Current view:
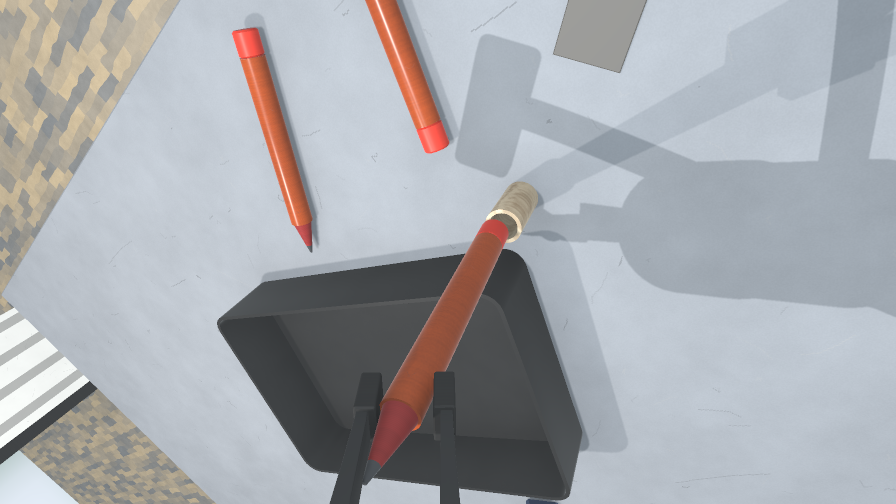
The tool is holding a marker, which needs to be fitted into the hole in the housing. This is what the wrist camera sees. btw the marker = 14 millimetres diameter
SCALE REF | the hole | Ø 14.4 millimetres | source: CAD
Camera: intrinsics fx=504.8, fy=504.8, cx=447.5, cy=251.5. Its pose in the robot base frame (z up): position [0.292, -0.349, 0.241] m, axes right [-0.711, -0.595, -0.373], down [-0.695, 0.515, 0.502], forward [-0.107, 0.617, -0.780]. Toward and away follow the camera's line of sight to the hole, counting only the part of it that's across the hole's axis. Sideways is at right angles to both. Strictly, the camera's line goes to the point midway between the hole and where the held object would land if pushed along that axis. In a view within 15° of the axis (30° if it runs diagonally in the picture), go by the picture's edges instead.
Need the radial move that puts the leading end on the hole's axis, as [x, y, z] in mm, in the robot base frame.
[-1.0, -4.8, 0.0]

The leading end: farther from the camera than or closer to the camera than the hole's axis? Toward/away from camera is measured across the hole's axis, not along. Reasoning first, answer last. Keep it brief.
Leading end at (495, 231), hole at (503, 226)
Gap along the axis ≈ 0.5 mm
Pushed straight in, it lands at (495, 230)
Its miss has a component of 7.5 px farther from the camera
Scale that way ≈ 1.73 px/mm
Offset = 7.5 / 1.73 = 4.3 mm
Answer: Farther

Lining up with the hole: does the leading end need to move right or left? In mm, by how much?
Right, 2.2 mm

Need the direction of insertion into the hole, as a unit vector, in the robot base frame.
[0.00, 0.00, -1.00]

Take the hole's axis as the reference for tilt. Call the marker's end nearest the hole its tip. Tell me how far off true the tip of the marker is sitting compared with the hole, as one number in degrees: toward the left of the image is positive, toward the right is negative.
3°

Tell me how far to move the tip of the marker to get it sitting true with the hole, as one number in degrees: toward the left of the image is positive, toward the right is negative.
-3°

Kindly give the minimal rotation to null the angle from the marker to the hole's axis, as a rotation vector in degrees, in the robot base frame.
[-2, 2, 0]

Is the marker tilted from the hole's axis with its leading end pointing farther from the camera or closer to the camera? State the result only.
Farther

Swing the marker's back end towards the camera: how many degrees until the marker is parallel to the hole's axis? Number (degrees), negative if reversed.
-2
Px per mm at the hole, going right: 2.1
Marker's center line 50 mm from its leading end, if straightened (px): (458, 288)
